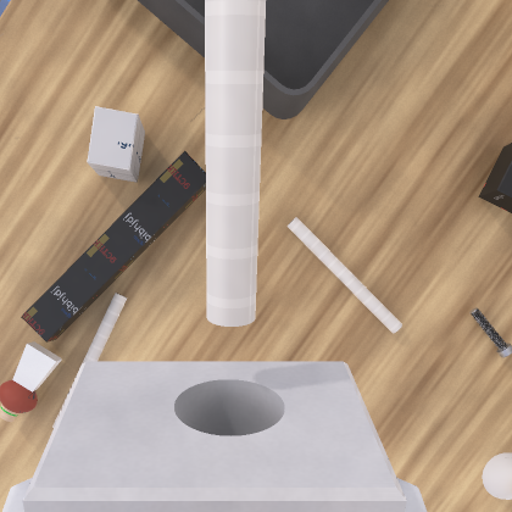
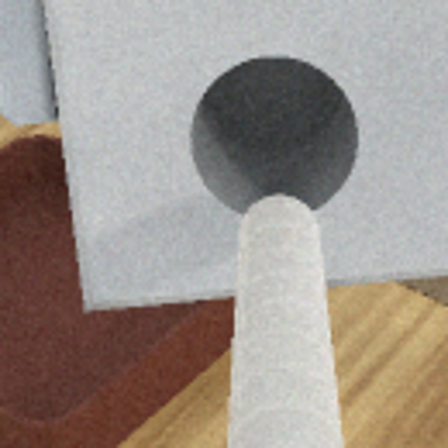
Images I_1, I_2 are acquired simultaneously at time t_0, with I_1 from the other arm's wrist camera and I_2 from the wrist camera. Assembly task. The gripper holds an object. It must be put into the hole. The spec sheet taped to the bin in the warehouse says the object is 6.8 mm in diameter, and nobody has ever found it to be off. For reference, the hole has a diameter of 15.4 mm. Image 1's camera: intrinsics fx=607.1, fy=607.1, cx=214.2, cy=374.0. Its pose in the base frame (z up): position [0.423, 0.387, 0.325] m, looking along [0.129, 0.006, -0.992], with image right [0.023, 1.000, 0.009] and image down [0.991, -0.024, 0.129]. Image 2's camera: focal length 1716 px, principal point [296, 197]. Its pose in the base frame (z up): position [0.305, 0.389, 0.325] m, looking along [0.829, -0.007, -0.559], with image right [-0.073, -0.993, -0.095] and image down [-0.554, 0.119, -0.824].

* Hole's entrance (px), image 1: [229, 405]
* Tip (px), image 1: [231, 317]
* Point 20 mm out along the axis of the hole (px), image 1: [231, 265]
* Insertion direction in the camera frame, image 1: [0.00, 0.89, 0.46]
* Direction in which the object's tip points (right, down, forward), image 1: [0.00, 0.89, 0.46]
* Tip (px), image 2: [279, 233]
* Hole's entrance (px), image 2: [274, 139]
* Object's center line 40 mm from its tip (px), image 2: [283, 396]
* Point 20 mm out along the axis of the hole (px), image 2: [275, 190]
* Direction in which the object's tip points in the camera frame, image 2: [-0.02, -0.24, 0.97]
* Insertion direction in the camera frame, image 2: [-0.02, -0.24, 0.97]
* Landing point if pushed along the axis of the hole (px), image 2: [278, 203]
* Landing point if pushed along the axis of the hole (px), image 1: [230, 384]

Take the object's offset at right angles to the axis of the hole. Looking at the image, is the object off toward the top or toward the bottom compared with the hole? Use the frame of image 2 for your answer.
It's off toward the bottom of the image.

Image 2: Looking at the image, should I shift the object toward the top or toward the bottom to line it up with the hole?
Shift it toward the top of the image.
